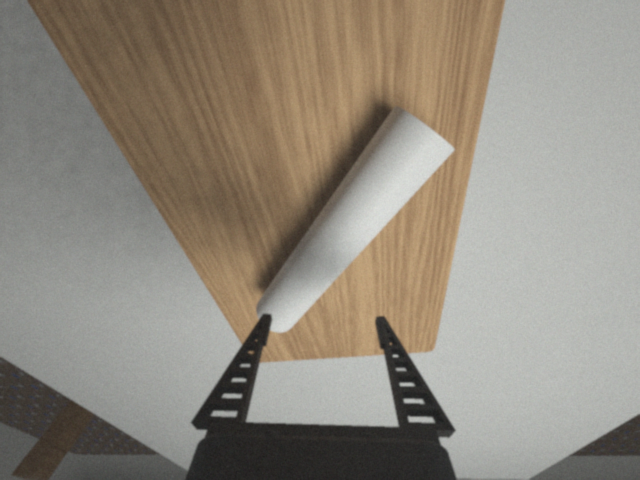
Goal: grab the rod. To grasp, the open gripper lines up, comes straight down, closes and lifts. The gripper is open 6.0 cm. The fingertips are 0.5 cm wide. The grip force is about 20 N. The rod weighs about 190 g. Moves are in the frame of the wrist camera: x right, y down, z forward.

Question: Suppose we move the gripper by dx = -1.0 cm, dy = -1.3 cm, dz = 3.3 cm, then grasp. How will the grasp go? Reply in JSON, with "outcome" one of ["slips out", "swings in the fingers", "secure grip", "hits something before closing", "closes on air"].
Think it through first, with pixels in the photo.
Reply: Open fingertips: (268, 283) and (350, 285)
Their height above the table: 3.6 cm
Way in: clear.
The fingers overlap it by 0.3 cm from their tips.
They meet a corner or a slope.
That's too steep for friction to hold.
Answer: {"outcome": "slips out"}
